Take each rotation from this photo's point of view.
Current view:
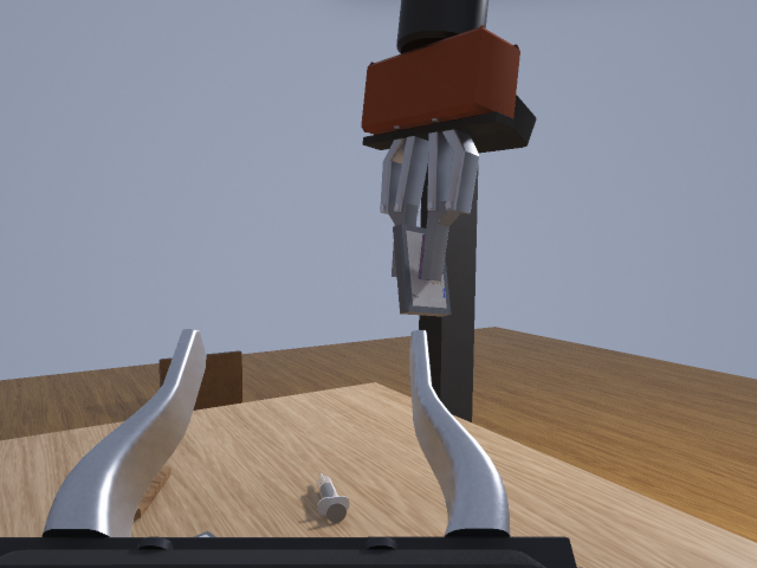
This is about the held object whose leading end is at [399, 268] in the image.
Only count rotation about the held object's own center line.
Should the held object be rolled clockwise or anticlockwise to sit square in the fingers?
clockwise

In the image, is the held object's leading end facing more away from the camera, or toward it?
toward

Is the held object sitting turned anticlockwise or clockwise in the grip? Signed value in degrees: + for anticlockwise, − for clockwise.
16
